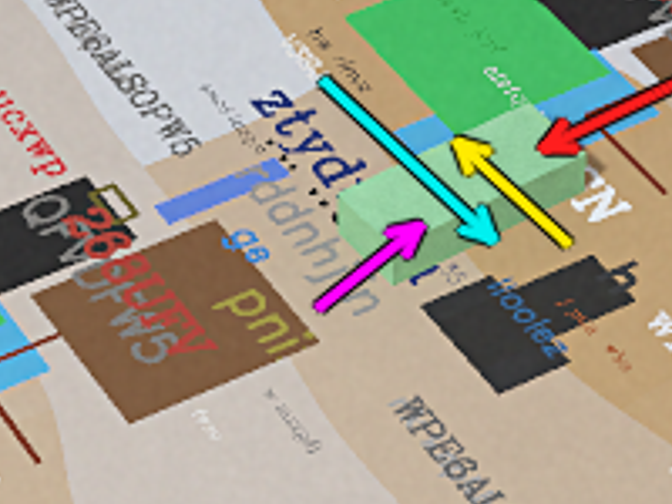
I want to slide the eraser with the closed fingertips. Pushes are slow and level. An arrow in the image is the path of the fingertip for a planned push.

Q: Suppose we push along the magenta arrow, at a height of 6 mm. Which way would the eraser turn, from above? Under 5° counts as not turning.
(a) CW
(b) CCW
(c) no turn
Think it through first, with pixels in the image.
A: The push goes from [320, 306] to [419, 226].
In the image, it goes mostly right.
The center of mass is at [461, 192].
The push's line passes through the center of mass.
Pushing right, through the center of mass, slides it with almost no turn.
Answer: c
